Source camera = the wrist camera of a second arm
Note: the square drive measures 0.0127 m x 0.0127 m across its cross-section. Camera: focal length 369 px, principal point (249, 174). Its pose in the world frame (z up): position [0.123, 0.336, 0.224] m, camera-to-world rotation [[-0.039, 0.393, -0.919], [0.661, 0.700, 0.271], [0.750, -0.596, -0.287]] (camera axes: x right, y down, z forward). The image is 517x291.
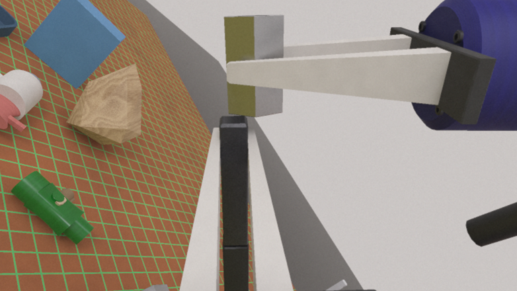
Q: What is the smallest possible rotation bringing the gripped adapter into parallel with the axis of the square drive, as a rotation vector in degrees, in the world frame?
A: [-2, 2, 3]
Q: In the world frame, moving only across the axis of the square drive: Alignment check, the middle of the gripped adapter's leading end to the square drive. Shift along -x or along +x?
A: +x
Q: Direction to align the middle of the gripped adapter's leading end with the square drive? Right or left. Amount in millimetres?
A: left, 10.0 mm
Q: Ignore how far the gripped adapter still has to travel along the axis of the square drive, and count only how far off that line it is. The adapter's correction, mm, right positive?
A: -10.0 mm
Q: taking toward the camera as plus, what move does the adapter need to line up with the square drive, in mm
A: +8.4 mm
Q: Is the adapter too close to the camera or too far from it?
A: Too far
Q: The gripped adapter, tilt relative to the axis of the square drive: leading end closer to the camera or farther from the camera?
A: closer
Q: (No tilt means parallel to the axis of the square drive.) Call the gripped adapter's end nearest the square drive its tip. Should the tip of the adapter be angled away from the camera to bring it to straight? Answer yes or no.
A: yes
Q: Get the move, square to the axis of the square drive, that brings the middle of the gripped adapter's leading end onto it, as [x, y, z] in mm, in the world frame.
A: [8.8, -5.8, -7.7]
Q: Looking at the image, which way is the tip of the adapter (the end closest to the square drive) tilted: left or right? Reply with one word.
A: right
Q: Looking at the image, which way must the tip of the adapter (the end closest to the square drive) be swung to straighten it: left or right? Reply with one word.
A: left
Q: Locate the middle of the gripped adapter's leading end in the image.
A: (255, 109)
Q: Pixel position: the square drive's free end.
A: (233, 119)
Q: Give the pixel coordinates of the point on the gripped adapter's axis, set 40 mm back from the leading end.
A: (253, 16)
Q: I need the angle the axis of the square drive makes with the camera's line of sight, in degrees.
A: 70°
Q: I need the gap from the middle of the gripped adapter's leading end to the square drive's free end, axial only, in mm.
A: 2.0 mm
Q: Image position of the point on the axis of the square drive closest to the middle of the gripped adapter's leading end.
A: (233, 115)
